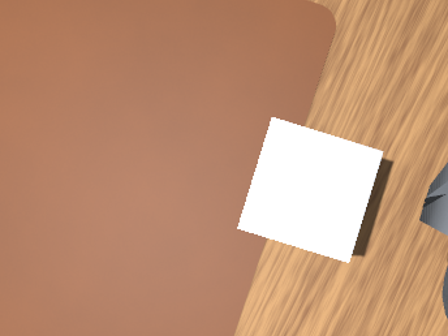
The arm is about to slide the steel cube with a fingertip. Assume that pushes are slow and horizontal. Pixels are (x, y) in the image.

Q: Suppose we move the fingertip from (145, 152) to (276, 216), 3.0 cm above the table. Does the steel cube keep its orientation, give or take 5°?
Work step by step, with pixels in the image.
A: In the image, it goes mostly right.
The center of mass is at (307, 193).
The push's line passes below the center of mass.
Pushing right, below the center of mass, turns it counterclockwise.
Answer: No.
